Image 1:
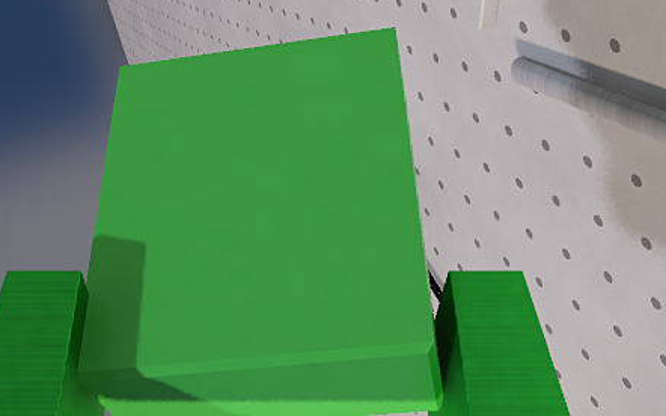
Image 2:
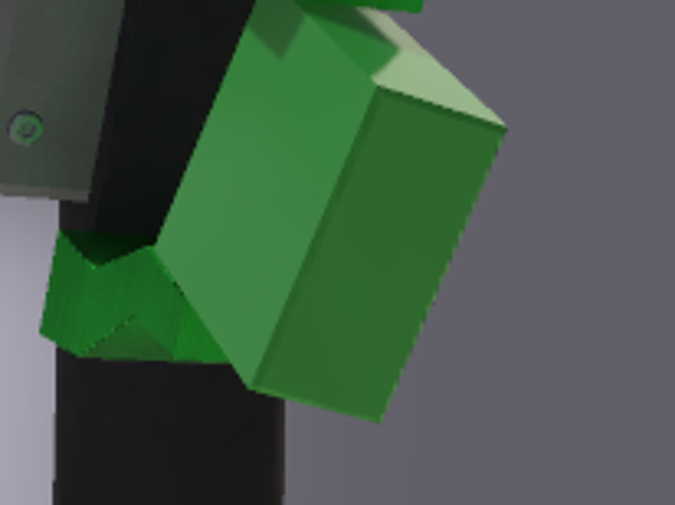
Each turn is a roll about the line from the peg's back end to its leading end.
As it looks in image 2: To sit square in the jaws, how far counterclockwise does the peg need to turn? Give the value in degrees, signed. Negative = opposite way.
+12

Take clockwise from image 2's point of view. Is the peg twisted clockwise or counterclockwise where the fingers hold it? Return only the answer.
clockwise
